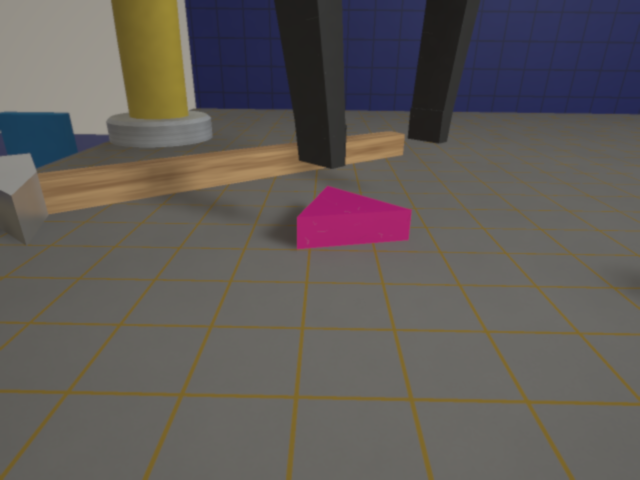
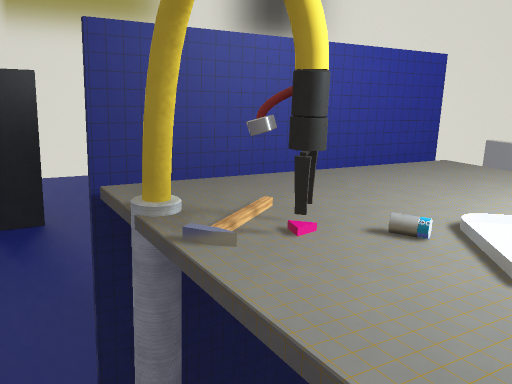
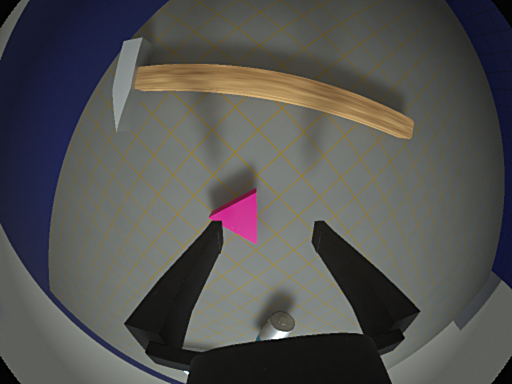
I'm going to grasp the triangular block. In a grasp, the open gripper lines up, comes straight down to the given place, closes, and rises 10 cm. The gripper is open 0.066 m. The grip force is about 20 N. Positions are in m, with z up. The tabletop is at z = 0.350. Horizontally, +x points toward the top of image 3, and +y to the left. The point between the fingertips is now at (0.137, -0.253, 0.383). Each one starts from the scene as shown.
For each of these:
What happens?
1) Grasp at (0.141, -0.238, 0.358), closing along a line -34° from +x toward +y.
It's held firmly, and lifts cleanly.
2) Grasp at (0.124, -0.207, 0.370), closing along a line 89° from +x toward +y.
The fingers miss it, and close on air.
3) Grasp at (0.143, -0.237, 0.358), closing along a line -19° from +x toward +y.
It's held firmly, and lifts cleanly.
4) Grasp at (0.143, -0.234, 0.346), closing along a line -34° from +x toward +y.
A finger hits the table on the way in.
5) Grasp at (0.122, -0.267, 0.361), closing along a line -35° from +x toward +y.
The fingers miss it, and close on air.
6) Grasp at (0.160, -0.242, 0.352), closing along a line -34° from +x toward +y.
A finger hits the triangular block on the way in.
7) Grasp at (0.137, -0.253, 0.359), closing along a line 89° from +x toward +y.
A finger hits the triangular block on the way in.
